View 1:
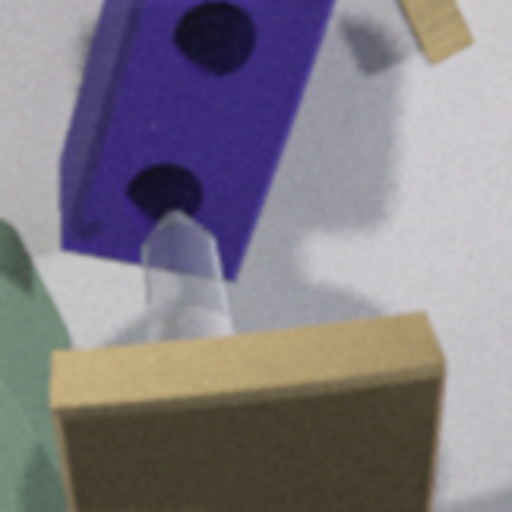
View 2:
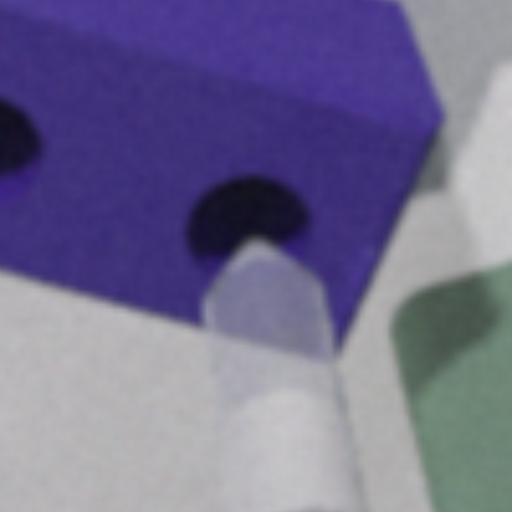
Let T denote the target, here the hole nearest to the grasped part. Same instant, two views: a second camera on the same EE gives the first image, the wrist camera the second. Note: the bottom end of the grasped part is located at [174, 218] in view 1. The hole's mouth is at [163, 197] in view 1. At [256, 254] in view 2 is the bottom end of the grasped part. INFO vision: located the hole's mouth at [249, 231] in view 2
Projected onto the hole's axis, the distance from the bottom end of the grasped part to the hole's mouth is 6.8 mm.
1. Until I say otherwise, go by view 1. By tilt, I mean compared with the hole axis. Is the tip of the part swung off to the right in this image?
Yes.
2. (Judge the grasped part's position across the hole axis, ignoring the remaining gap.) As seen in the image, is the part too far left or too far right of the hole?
Too far right
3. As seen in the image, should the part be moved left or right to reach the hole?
Left
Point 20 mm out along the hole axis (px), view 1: [175, 260]
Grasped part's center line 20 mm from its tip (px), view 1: [183, 287]
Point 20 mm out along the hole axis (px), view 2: [262, 329]
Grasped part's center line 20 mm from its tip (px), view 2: [273, 362]
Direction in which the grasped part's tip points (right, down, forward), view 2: [-0.02, -0.32, 0.95]
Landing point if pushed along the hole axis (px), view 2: [252, 223]
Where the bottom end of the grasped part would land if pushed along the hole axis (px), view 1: [170, 198]
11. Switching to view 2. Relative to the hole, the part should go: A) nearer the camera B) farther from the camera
B
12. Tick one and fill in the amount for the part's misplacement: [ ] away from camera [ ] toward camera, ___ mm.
Toward camera, 1.0 mm
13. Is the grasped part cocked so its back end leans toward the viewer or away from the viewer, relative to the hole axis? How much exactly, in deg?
2° away
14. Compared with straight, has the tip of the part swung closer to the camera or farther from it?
closer
